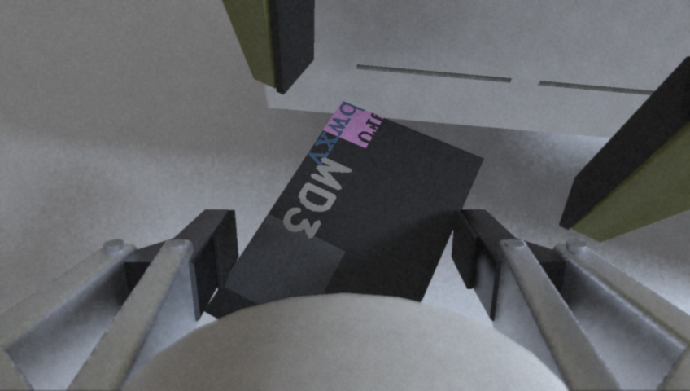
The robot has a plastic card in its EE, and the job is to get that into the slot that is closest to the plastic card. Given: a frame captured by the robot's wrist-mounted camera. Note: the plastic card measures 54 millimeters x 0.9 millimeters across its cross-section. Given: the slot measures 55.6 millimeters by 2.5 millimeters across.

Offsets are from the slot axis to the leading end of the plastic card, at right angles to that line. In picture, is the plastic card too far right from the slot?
No
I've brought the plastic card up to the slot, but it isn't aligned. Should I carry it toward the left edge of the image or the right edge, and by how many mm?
The right edge, 8.1 mm
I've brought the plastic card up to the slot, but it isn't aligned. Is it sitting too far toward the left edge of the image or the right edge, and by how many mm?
The left edge, 8.1 mm
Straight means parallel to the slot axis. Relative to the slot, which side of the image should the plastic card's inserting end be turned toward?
Left
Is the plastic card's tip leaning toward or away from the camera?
It's leaning away from the camera.
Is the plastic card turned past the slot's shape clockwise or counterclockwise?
counterclockwise
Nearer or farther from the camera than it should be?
farther
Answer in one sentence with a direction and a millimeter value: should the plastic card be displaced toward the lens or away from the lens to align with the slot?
It should be displaced 5.7 mm toward the lens.
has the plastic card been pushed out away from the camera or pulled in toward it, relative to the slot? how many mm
pushed out away from the camera, 5.7 mm
